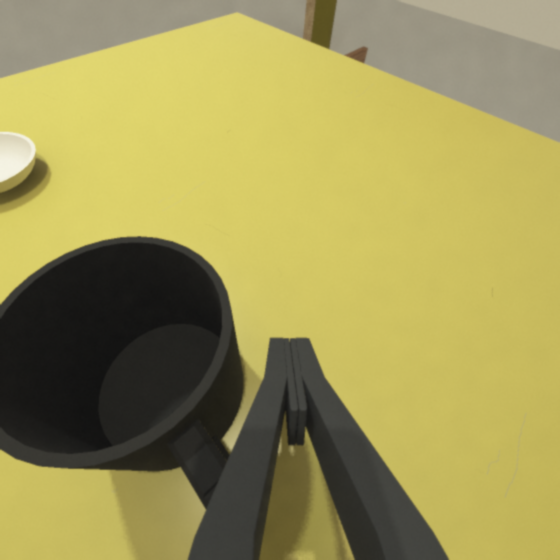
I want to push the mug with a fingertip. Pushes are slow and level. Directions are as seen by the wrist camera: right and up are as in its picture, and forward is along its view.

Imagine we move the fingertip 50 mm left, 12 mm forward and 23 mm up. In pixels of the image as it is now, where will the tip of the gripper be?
[176, 294]

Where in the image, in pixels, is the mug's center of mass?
[159, 377]

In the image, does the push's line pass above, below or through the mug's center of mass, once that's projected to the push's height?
Above it

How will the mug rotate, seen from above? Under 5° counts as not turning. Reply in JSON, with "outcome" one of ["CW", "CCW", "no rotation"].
{"outcome": "CCW"}
